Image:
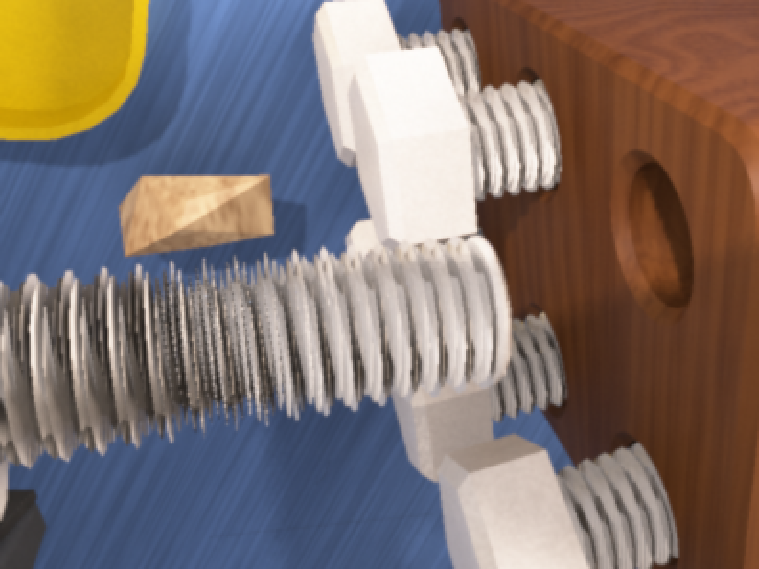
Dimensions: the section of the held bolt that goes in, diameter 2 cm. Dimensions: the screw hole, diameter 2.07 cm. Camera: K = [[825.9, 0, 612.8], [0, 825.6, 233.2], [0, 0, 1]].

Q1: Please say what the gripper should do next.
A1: Tilt the held bolt's back end 6 degrees toward the bottom of the picture and 4 degrees further from the camera, pivoting on its tip. Shift the held bolt 4 mm toward the top of the picture and 2 mm nearer to the camera. Then guide it straight in.
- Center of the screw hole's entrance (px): [648, 238]
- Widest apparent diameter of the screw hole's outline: 150 px
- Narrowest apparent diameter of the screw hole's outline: 63 px
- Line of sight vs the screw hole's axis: 65 degrees
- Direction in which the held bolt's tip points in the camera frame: [0.90, -0.09, 0.44]
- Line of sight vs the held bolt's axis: 73 degrees
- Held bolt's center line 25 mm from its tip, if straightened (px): [283, 357]
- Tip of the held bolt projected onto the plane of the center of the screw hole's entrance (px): [650, 271]
